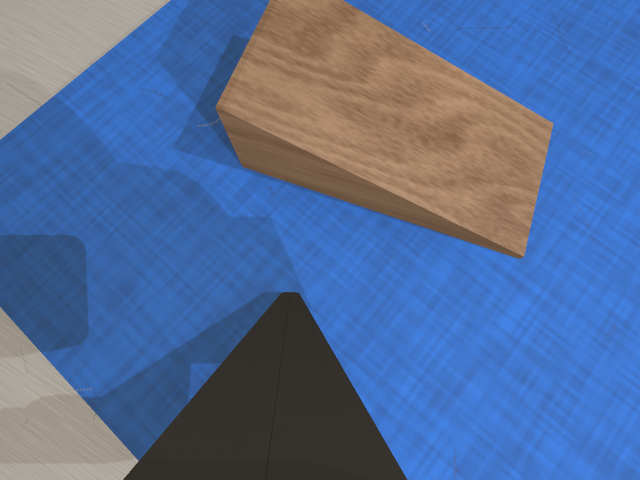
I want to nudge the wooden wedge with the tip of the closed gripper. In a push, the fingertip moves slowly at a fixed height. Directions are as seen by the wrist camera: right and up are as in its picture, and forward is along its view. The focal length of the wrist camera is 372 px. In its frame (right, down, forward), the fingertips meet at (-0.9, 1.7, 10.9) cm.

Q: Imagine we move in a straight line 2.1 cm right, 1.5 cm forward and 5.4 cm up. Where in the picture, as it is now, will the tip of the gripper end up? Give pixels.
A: (358, 130)

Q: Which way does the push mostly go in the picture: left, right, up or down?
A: up

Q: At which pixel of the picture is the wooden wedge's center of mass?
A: (363, 116)

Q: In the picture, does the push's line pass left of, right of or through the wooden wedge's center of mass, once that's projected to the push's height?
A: Through it

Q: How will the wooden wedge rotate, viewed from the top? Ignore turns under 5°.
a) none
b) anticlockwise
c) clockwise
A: a
